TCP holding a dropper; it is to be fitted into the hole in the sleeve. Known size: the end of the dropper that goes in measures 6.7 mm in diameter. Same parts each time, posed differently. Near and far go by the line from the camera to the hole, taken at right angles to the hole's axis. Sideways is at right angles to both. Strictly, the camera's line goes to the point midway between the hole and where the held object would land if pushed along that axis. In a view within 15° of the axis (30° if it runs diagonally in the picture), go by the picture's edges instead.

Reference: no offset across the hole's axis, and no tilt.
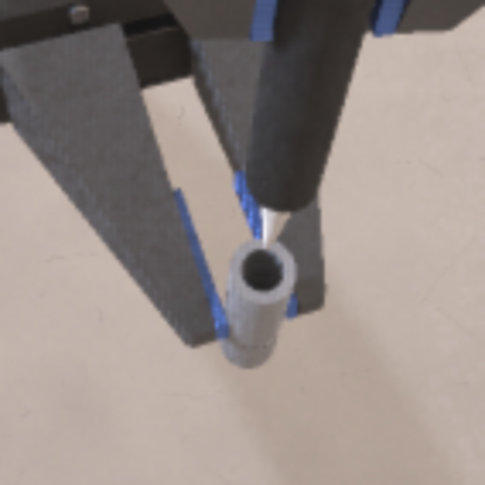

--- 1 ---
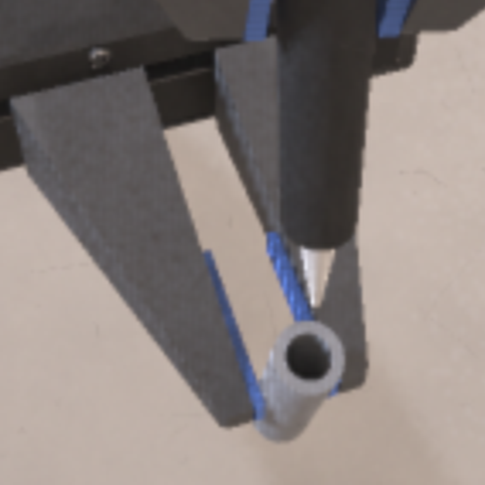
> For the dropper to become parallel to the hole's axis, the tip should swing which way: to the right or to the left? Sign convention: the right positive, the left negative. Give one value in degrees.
-10.2
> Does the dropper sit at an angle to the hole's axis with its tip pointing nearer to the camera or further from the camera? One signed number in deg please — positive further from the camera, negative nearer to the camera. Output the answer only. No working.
-5.0
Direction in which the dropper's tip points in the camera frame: [0.06, 0.67, 0.74]

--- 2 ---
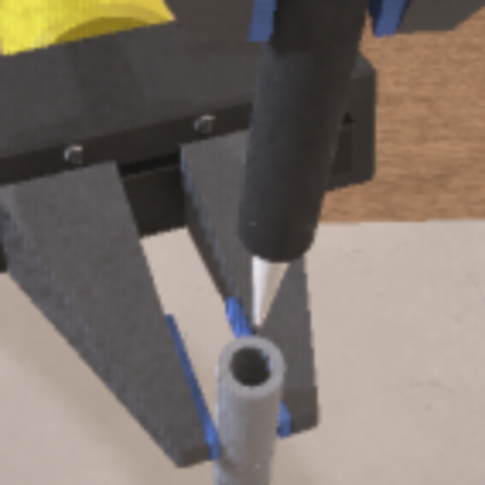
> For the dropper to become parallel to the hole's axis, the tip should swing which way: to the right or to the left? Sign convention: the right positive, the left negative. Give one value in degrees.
2.6
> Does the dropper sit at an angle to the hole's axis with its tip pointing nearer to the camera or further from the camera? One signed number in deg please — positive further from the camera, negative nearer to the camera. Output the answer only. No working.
3.5
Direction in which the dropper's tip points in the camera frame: [-0.06, 0.70, 0.71]

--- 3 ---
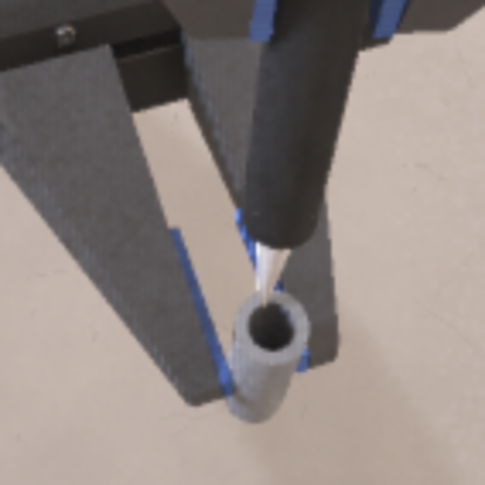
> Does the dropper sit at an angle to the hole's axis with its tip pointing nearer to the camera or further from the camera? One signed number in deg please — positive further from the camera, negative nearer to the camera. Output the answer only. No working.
-8.0
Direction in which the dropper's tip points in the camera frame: [-0.04, 0.66, 0.75]

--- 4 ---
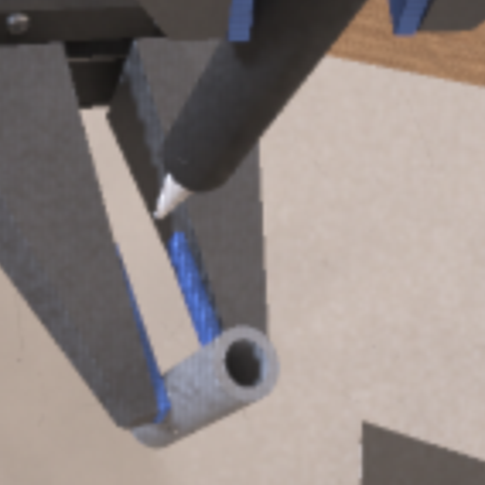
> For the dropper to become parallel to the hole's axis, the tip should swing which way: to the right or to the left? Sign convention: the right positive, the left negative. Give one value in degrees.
-7.7
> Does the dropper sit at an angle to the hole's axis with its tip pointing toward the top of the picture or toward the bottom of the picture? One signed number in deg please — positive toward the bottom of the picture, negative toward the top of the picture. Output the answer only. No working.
-3.3
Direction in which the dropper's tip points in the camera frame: [-0.25, 0.48, 0.84]

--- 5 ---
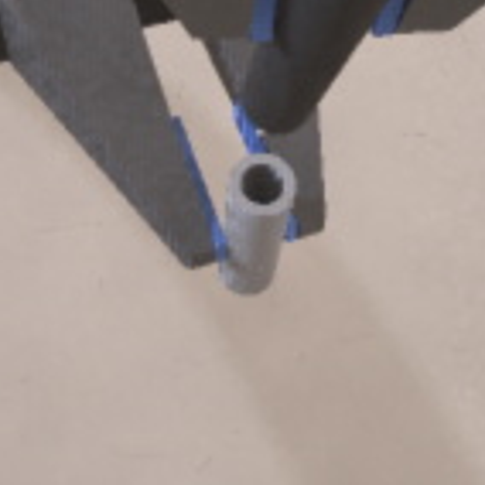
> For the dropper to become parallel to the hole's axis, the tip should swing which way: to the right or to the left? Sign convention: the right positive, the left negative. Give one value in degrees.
3.5
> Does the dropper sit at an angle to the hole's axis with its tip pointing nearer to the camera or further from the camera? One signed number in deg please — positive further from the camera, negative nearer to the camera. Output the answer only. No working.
15.4
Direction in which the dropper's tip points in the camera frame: [-0.04, 0.30, 0.95]

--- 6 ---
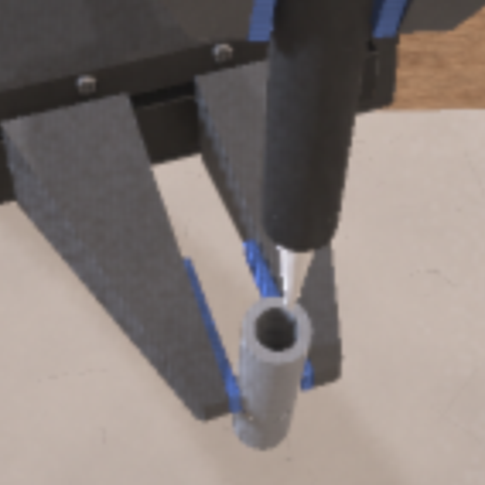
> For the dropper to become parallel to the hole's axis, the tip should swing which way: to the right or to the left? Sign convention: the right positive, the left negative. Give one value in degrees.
-2.1
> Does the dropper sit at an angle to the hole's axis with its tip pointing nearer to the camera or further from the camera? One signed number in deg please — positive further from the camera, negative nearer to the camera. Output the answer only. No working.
-0.7
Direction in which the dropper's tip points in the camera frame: [0.01, 0.67, 0.74]

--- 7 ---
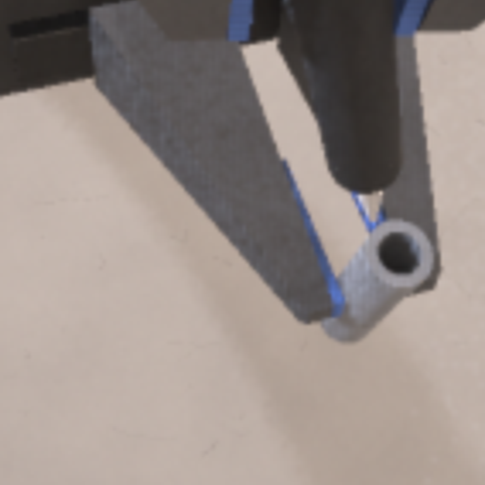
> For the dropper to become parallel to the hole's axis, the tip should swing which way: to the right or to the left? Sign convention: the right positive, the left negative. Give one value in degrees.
-16.0
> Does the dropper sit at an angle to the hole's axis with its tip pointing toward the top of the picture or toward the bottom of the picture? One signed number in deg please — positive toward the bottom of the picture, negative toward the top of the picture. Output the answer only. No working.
0.0
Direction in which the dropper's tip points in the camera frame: [0.18, 0.50, 0.85]
